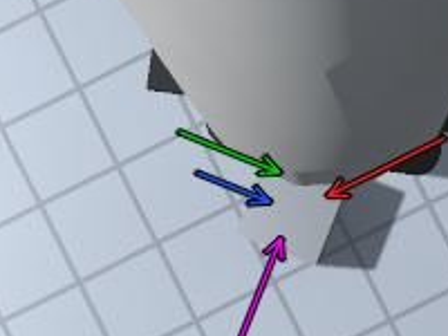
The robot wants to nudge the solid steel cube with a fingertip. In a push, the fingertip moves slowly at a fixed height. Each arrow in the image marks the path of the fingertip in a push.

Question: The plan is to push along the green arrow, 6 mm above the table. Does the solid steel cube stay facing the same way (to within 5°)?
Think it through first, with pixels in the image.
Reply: The push goes from (179, 132) to (278, 171).
In the image, it goes mostly right.
The center of mass is at (293, 211).
The push's line passes above the center of mass.
Pushing right, above the center of mass, turns it clockwise.
Answer: No
